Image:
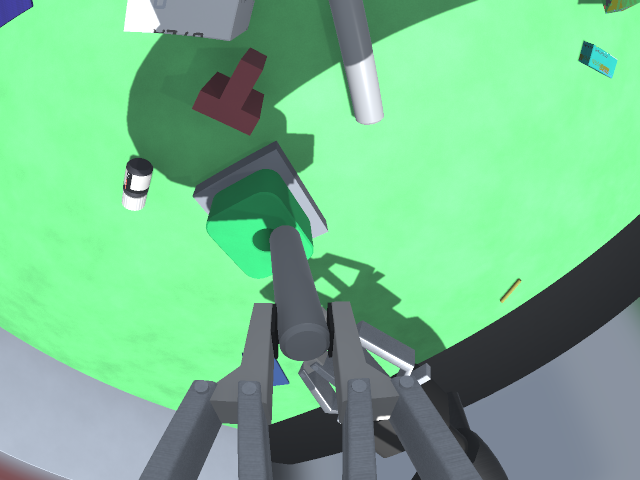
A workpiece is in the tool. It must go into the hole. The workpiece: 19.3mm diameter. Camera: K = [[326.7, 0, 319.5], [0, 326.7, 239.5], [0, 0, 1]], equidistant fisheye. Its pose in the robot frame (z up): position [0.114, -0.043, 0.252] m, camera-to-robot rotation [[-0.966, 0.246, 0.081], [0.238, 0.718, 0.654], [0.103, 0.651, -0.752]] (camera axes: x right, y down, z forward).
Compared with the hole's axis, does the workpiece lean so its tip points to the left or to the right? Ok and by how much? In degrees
Left, 3°

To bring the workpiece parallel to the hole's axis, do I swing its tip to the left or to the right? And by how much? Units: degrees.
Right, 3°

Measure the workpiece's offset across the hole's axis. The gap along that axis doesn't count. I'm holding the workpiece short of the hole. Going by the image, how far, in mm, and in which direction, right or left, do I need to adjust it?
11.2 mm, left

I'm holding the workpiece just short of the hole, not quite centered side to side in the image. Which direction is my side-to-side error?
Rightward.

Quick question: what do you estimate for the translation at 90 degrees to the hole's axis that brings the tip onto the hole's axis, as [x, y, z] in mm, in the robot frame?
[14.8, 8.7, 0.0]

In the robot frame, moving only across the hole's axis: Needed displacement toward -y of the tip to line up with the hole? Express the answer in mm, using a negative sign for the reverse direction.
-8.7

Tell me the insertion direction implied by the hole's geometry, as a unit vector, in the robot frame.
[0.00, 0.00, -1.00]

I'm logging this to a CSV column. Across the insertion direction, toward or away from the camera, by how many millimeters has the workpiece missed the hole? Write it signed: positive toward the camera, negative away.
13.0

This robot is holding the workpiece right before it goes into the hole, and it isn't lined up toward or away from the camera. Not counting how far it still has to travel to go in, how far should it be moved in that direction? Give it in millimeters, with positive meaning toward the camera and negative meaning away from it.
-13.0 mm

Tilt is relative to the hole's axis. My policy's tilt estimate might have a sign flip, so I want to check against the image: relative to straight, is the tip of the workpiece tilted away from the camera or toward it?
The tip is tilted away from the camera.

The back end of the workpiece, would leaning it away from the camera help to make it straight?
Yes

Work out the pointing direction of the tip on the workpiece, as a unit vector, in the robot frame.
[0.14, 0.25, -0.96]

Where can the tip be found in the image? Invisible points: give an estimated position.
[284, 238]

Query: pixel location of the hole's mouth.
[267, 241]

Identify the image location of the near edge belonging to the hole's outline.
[267, 229]

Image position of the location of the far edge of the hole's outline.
[267, 252]

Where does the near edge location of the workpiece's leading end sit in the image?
[284, 227]

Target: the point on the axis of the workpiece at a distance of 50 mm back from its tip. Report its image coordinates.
[292, 280]

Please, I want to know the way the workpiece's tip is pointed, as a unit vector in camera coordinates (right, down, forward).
[-0.17, -0.41, 0.90]

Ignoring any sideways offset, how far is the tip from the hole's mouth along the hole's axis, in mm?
12.6 mm

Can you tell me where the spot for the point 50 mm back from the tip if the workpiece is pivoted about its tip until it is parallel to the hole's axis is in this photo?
[287, 301]

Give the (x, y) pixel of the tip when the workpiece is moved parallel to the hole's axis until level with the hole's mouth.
[284, 226]

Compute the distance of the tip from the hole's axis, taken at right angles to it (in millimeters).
17.2 mm
